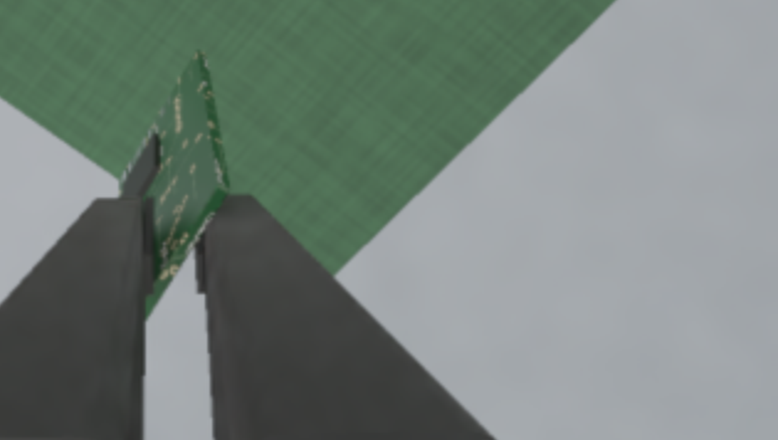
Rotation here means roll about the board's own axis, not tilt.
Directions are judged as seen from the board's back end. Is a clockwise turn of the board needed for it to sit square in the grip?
No
